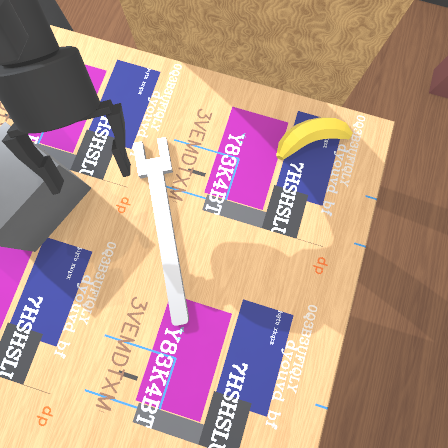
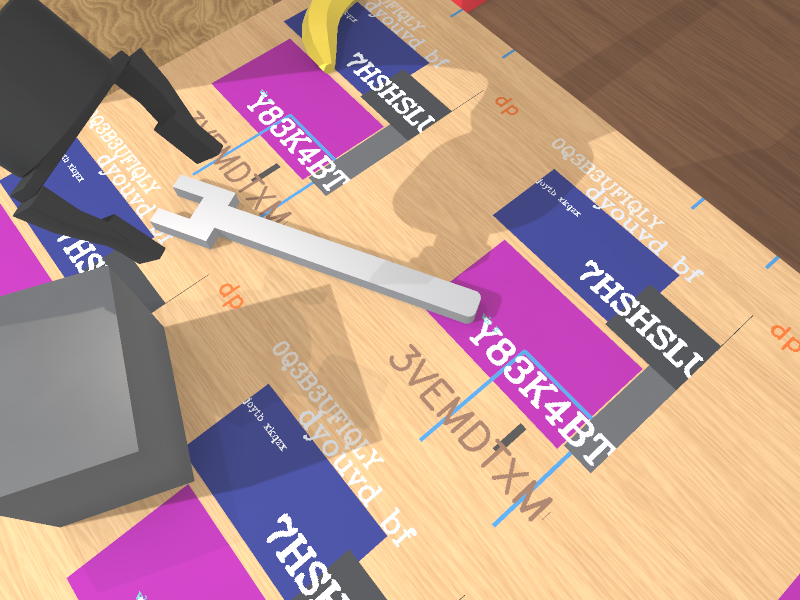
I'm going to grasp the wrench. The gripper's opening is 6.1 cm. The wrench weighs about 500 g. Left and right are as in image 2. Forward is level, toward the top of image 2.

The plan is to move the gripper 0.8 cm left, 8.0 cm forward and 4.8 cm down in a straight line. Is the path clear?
Yes
